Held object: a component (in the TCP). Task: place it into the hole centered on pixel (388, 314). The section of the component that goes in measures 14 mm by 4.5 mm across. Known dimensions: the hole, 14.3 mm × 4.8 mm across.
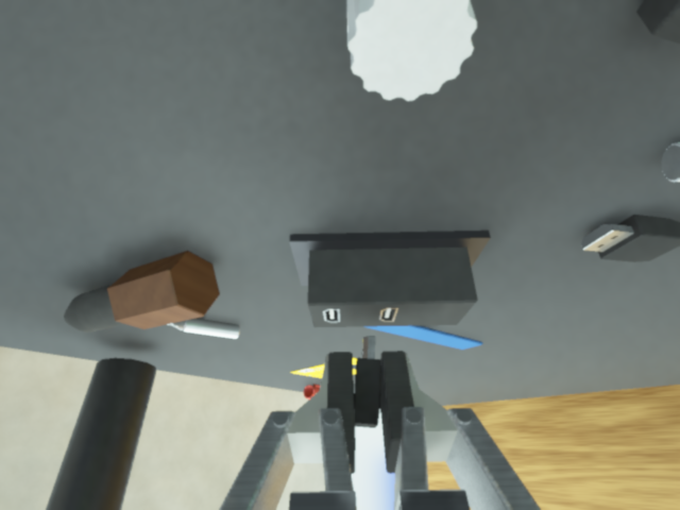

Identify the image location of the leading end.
(368, 340)

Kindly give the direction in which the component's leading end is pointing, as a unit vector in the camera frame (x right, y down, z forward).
[0.08, -0.88, 0.47]

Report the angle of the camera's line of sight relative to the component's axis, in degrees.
74

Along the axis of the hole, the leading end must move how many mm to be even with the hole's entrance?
9 mm

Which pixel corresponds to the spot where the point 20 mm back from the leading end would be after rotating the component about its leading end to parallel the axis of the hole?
(371, 394)

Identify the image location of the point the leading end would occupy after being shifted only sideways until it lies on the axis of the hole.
(389, 337)

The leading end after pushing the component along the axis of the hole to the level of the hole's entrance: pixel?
(367, 318)

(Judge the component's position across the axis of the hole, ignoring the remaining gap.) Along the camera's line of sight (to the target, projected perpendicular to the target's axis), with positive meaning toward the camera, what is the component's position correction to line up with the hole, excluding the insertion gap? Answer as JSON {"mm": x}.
{"mm": 3}

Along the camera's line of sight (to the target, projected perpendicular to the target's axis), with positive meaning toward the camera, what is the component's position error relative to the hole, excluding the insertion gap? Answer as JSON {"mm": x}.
{"mm": -3}

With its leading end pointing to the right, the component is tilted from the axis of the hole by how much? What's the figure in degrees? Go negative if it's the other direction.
5

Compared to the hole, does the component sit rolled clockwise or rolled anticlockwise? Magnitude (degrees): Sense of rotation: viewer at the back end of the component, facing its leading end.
0°

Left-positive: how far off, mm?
8 mm

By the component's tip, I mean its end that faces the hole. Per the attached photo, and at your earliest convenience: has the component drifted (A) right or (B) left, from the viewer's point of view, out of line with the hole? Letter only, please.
B
